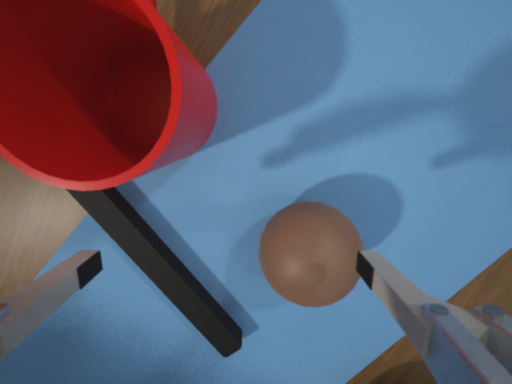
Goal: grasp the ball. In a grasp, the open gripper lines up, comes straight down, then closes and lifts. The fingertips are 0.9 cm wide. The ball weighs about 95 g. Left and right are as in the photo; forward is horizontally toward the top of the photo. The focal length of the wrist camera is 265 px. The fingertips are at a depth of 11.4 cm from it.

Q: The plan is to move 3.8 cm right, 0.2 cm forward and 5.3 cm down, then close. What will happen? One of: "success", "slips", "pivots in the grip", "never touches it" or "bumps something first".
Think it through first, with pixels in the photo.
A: Open fingertips: (209, 216) and (385, 216)
Their height above the table: 3.7 cm
Way in: clear.
The fingers overlap it by 2.2 cm from their tips.
They meet a corner or a slope.
That's too steep for friction to hold.
Answer: slips

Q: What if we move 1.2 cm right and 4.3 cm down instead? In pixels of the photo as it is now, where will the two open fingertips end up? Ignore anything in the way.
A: (163, 224) and (349, 225)

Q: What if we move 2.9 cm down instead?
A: (132, 233) and (336, 234)

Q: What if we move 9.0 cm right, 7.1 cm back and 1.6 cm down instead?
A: (298, 362) and (495, 362)

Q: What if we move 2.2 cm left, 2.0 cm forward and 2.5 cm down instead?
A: (81, 199) and (298, 200)
